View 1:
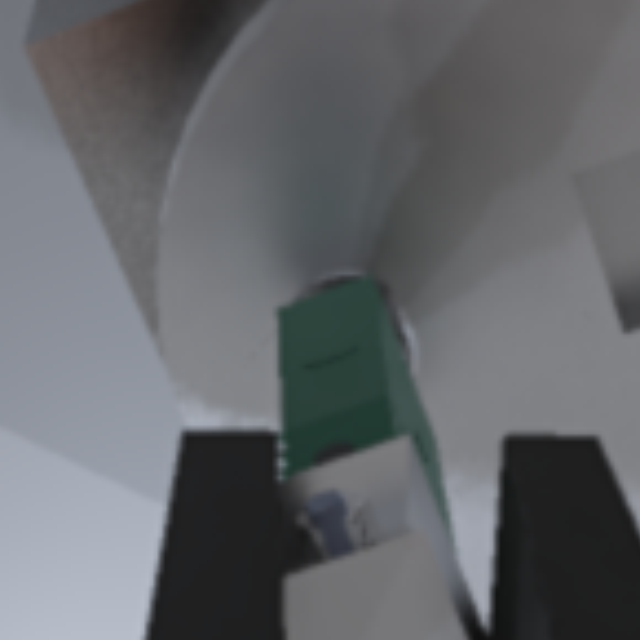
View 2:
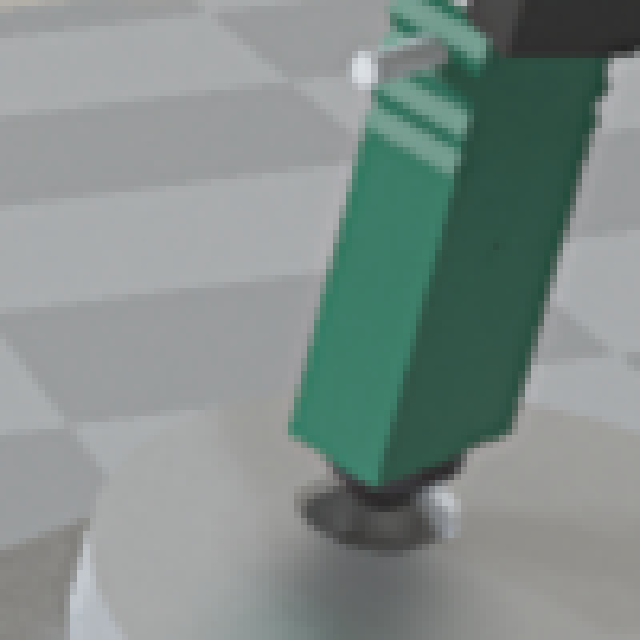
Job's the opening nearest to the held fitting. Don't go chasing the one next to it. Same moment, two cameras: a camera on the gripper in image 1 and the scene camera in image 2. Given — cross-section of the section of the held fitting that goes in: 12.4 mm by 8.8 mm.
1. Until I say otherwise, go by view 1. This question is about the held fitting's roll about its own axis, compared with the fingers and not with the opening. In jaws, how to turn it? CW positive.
+22°
